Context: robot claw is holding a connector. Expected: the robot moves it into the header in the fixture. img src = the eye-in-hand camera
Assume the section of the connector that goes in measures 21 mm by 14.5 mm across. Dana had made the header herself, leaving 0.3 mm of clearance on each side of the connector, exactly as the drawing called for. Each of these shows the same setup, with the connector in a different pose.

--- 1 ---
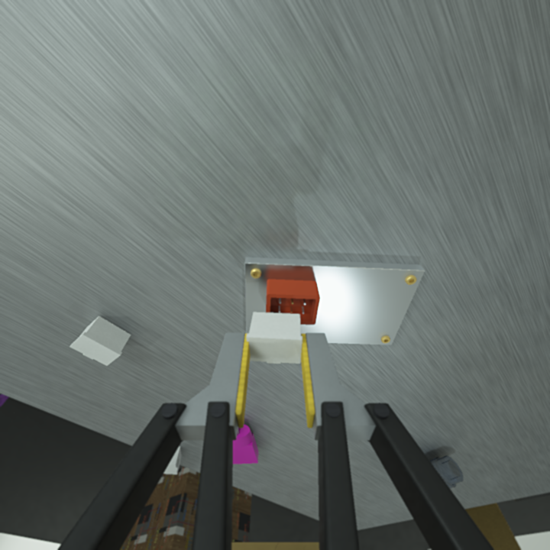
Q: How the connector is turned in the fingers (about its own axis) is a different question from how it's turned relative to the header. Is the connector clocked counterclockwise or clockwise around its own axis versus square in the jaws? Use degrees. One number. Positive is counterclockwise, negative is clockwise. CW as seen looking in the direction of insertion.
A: 0
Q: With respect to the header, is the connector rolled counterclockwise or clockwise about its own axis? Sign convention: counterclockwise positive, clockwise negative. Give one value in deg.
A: 3

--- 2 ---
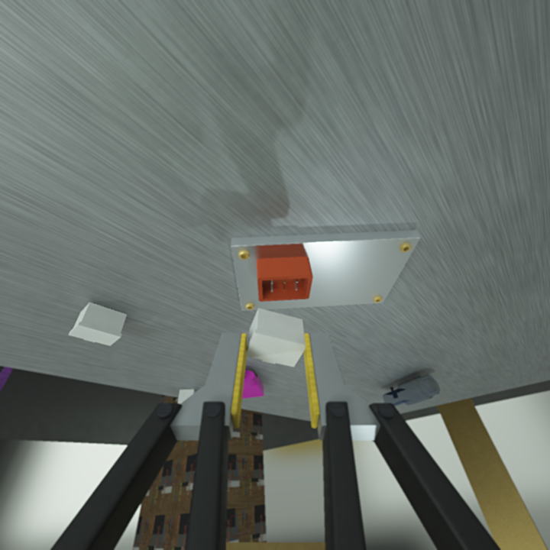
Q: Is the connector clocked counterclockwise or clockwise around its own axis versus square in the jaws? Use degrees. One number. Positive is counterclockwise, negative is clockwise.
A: -19
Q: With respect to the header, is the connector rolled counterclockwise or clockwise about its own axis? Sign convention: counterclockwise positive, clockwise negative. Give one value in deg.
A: -19

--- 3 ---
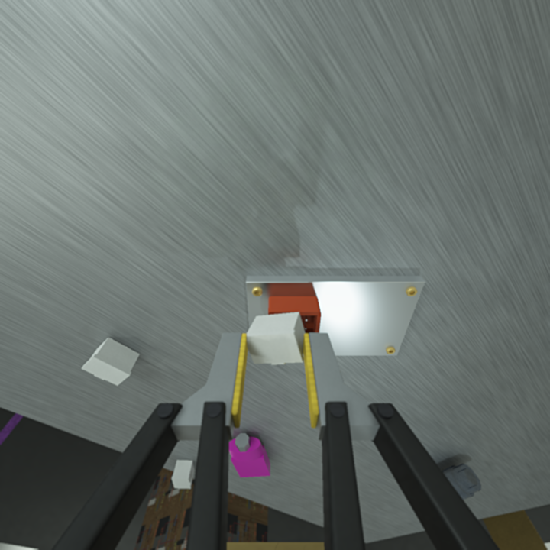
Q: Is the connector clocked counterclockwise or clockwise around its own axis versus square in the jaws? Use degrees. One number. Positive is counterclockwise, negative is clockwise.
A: 17
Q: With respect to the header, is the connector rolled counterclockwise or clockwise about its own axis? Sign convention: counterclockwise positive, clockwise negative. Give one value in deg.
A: 18
